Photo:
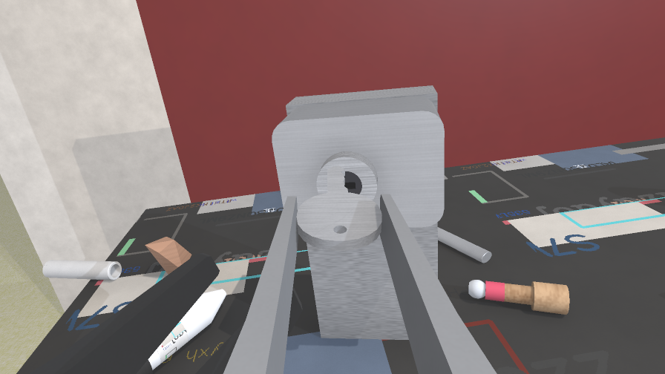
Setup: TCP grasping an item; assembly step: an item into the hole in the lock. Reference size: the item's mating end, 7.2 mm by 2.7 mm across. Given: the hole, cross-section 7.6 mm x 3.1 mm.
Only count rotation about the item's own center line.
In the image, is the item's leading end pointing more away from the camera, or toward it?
Away
